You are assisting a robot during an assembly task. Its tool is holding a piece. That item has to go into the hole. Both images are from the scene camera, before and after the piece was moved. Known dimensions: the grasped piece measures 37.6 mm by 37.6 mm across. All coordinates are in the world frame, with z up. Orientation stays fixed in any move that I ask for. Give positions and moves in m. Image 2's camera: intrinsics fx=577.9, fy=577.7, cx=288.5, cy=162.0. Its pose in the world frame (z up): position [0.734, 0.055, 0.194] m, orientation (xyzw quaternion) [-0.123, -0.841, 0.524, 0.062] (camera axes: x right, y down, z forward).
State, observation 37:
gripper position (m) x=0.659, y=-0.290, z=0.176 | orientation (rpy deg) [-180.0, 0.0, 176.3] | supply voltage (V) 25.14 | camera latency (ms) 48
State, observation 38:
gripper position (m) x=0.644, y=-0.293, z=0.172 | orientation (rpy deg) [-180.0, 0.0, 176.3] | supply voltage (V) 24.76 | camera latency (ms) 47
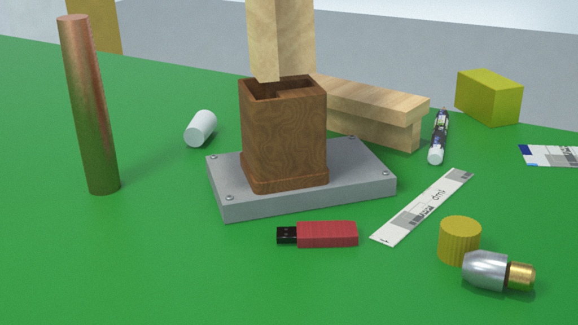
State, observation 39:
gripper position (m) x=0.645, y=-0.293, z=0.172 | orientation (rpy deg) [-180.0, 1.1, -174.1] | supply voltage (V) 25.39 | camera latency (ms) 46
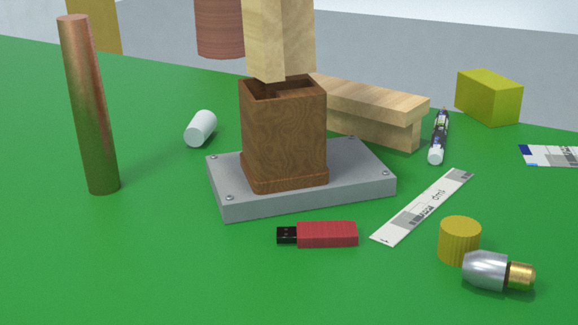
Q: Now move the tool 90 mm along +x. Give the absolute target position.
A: x=0.735, y=-0.293, z=0.172
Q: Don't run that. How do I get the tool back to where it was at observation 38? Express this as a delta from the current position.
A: x=-0.001, y=0.000, z=0.000
